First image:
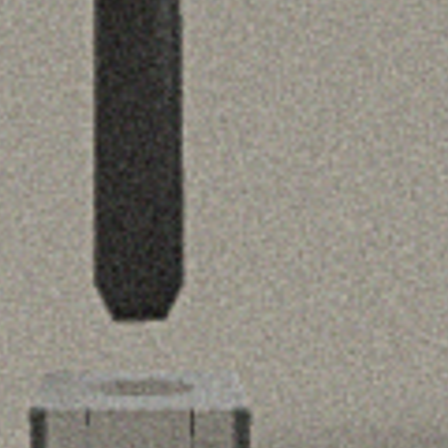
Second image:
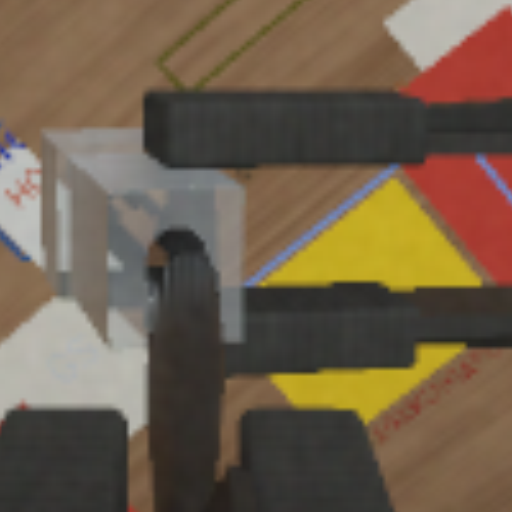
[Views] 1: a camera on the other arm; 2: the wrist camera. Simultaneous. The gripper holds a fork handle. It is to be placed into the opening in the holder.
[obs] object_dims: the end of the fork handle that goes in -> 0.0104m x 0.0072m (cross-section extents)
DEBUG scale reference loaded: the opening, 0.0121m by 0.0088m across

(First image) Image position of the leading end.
(139, 320)

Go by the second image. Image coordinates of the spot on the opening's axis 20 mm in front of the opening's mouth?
(212, 302)

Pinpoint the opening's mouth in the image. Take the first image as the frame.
(140, 387)

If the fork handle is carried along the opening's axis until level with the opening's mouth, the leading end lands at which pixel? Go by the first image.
(139, 385)

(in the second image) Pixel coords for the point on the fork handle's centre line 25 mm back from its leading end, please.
(184, 330)

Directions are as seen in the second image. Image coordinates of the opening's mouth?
(177, 268)

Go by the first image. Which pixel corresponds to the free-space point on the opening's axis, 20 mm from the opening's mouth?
(140, 209)

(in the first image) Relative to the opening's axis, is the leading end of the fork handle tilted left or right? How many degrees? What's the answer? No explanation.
0 deg

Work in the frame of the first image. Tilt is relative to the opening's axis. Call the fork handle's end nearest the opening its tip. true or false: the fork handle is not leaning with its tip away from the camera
true

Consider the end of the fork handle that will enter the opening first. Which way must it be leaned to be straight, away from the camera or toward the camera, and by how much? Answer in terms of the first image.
Away from the camera, 13°

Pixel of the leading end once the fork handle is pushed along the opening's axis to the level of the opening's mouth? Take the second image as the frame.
(172, 269)

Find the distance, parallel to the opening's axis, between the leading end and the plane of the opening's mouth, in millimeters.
8 mm

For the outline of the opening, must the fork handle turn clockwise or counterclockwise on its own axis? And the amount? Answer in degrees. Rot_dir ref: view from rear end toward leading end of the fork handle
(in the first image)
27 deg counterclockwise

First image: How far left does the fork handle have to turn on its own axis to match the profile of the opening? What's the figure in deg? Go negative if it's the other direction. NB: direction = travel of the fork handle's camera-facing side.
-27

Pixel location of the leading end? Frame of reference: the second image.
(184, 281)

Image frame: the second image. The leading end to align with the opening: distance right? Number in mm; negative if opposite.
1
